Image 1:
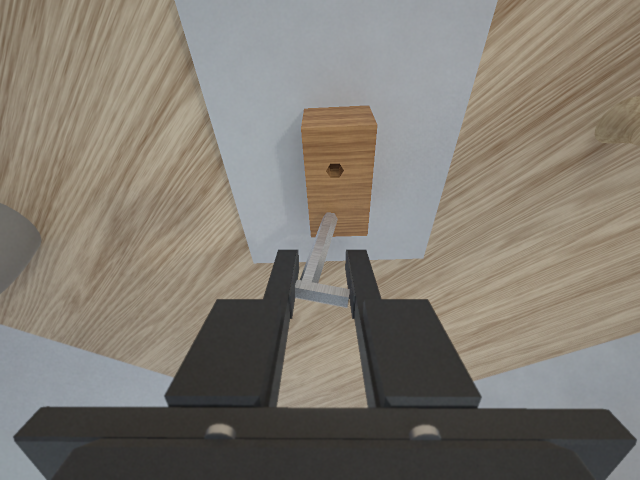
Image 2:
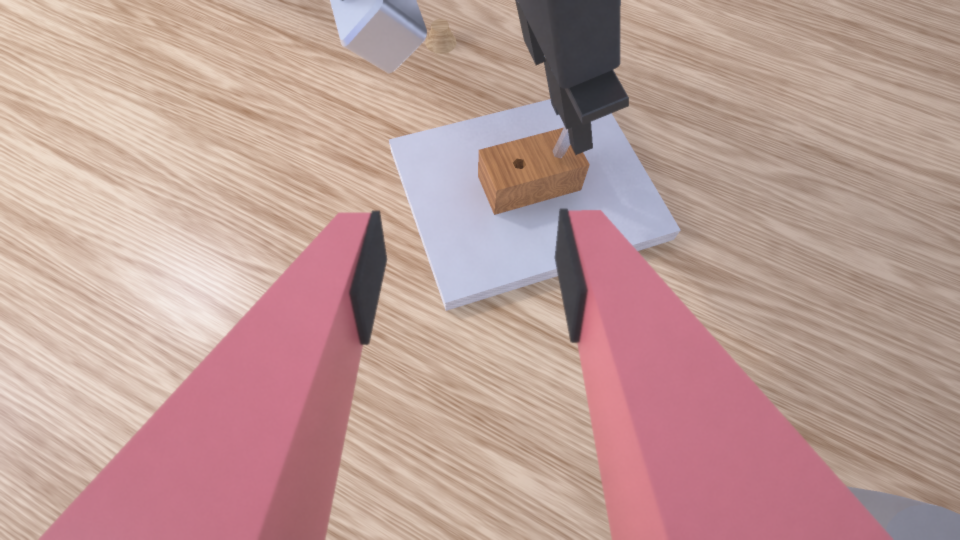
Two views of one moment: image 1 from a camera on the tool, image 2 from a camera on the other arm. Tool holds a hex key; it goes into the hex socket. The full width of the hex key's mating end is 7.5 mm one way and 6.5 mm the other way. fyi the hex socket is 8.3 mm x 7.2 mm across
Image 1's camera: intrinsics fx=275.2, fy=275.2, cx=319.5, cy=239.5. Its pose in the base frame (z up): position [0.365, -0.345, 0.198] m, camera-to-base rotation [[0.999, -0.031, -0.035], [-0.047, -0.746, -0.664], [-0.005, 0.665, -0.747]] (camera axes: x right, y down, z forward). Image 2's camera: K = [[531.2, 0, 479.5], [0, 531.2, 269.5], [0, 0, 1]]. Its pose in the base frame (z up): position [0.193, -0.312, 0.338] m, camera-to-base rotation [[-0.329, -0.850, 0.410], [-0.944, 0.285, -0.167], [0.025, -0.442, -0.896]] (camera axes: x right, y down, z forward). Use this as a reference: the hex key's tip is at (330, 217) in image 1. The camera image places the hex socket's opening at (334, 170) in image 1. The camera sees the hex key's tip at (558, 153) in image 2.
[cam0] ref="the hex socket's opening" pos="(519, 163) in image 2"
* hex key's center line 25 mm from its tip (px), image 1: (319, 251)
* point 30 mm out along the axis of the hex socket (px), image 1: (337, 209)
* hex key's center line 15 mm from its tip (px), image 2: (564, 141)
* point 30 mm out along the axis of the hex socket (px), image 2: (524, 129)
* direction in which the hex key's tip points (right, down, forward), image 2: [-0.09, 0.24, 0.97]
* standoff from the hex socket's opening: 3.9 mm
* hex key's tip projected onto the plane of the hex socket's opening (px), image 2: (557, 157)
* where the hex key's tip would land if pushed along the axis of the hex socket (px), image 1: (330, 212)
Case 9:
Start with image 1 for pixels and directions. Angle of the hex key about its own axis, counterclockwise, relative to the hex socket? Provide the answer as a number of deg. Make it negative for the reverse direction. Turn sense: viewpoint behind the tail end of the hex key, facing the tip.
-2
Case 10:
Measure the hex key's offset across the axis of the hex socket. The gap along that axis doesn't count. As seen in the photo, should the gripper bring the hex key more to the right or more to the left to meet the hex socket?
It should bring it more to the right.
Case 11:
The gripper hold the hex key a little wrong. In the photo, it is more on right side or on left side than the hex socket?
Left side
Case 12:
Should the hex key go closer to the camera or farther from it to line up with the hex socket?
Closer
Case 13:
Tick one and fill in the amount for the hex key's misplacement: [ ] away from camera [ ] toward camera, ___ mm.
Away from camera, 23.3 mm
